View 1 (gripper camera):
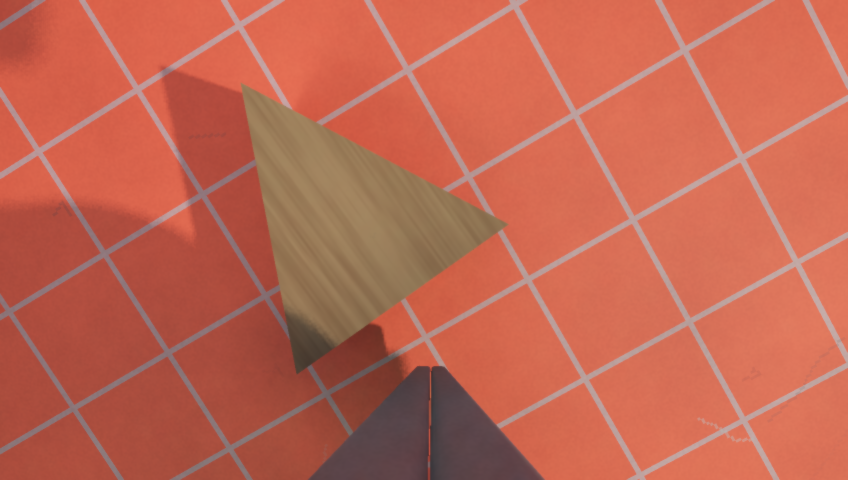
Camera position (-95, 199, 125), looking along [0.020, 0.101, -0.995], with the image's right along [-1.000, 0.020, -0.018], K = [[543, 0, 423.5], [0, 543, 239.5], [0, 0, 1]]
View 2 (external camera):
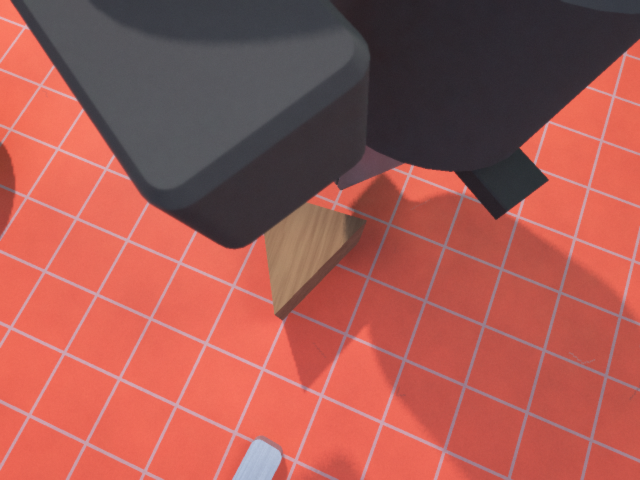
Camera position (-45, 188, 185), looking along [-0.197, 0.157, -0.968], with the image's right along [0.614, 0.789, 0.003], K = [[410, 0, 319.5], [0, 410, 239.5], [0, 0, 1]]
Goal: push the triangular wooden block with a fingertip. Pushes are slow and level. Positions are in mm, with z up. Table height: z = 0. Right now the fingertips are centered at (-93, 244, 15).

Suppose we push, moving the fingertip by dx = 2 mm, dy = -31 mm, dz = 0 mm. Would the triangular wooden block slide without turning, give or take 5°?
No.
